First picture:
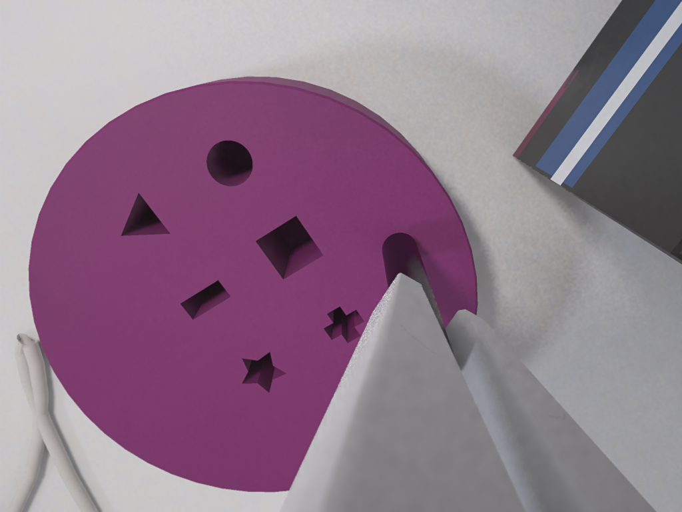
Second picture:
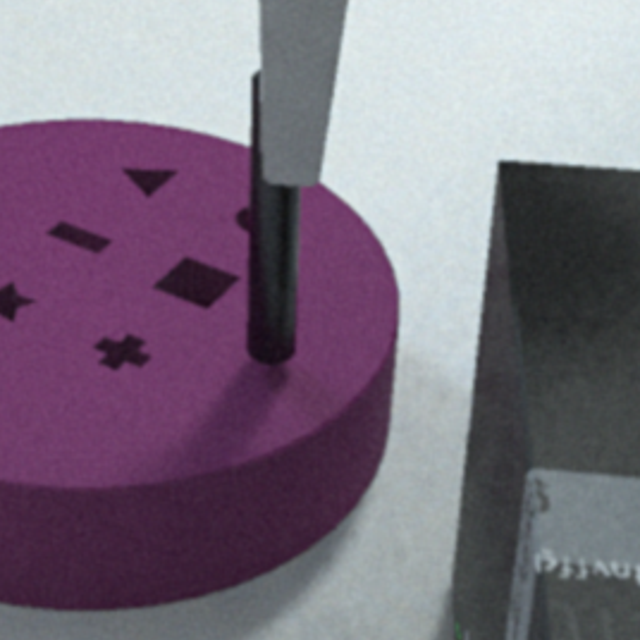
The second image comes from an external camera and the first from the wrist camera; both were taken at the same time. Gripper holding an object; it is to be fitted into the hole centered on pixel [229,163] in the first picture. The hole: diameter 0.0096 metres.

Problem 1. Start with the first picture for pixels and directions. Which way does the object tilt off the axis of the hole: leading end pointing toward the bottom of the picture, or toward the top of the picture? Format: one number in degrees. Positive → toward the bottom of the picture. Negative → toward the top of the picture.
-1
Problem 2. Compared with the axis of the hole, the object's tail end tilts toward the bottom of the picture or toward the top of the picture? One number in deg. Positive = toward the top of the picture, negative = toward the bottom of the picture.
-1
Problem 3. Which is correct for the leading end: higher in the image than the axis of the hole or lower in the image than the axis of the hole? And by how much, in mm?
lower, 17.7 mm
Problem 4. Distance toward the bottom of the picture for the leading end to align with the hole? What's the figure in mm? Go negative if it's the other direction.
-17.7
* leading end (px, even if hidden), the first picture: (399, 247)
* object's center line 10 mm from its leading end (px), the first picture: (403, 265)
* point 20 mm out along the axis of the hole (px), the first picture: (208, 184)
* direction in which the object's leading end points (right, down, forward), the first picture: [0.01, -0.36, 0.93]
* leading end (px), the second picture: (270, 354)
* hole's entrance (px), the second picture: (263, 219)
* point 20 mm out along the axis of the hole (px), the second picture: (268, 118)
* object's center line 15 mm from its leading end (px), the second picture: (272, 273)
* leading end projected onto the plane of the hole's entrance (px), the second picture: (270, 365)
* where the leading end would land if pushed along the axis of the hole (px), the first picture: (398, 244)
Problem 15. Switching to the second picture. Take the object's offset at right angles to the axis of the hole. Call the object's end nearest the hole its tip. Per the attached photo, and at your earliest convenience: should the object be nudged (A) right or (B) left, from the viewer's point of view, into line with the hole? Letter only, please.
B
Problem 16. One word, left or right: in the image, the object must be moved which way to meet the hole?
left
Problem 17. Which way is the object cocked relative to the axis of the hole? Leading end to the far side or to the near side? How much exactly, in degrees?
0°
